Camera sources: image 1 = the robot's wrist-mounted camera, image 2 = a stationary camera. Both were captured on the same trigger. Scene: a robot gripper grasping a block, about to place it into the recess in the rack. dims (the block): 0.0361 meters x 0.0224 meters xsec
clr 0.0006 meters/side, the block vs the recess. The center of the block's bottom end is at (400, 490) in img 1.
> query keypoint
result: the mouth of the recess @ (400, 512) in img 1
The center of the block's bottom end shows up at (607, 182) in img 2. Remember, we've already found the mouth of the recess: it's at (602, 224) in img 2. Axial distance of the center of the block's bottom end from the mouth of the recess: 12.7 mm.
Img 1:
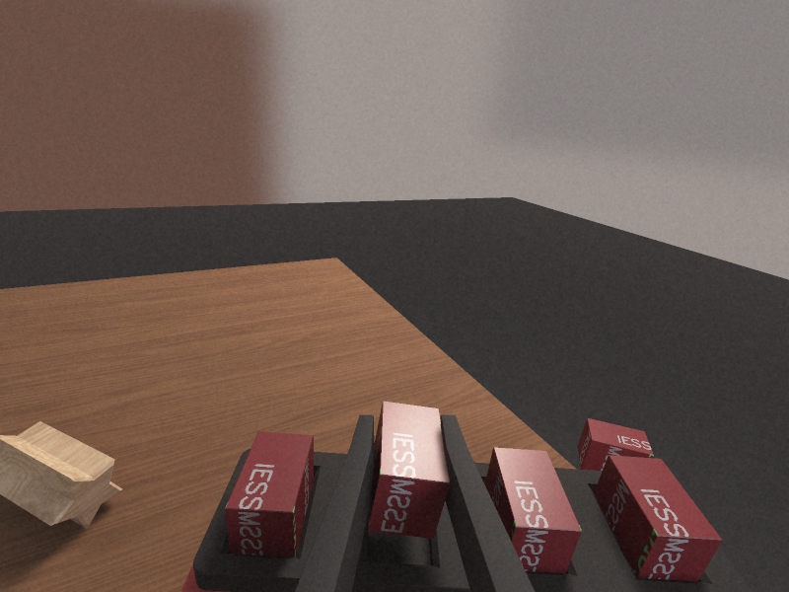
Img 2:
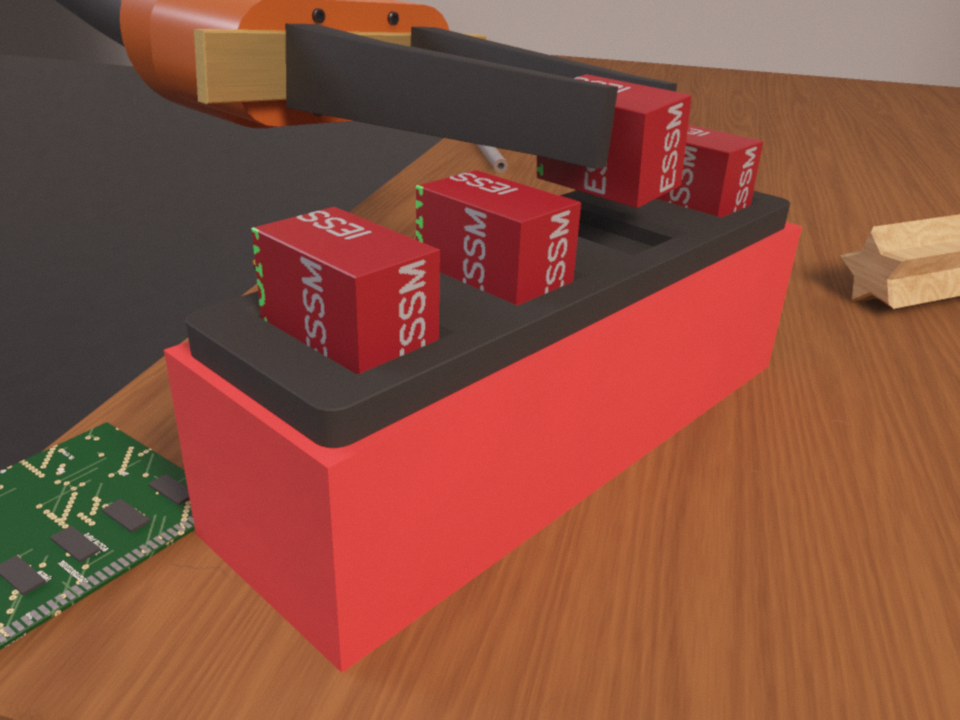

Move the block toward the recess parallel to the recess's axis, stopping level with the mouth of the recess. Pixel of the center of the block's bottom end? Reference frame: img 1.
(397, 514)
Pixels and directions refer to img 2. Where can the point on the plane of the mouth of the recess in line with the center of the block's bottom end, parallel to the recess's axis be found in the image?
(602, 223)
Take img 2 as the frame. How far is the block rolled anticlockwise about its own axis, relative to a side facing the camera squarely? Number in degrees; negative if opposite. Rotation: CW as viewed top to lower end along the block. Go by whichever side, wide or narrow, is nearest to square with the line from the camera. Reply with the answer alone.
-35
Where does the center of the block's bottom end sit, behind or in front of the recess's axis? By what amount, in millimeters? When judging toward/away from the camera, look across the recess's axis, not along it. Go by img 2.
behind, 1 mm
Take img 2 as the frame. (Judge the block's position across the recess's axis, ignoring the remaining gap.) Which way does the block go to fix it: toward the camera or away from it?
Toward the camera, 1 mm.
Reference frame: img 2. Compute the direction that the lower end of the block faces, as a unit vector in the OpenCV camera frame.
[0.02, 0.84, 0.54]
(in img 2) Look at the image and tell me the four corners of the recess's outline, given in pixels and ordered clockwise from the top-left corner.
(530, 217), (577, 201), (676, 232), (631, 251)
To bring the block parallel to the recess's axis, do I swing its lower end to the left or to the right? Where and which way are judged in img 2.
left
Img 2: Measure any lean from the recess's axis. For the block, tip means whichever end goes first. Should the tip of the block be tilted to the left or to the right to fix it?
The tip should be tilted to the left.
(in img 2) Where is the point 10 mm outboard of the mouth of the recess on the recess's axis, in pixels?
(606, 192)
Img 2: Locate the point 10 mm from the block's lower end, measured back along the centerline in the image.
(609, 149)
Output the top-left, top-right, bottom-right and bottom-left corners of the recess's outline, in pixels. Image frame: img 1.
(372, 472), (427, 476), (433, 562), (366, 557)
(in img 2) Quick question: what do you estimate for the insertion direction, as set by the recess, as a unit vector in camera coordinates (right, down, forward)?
[-0.04, 0.87, 0.49]
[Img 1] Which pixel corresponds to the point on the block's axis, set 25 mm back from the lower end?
(412, 440)
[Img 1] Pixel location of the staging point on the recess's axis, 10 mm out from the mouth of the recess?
(402, 494)
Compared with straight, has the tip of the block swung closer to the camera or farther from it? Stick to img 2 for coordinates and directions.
farther
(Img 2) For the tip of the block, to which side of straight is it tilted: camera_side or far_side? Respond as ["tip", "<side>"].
["tip", "far_side"]
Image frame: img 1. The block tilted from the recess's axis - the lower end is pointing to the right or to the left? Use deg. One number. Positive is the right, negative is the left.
-5
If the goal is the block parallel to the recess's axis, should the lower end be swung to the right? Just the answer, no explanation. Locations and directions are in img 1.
yes
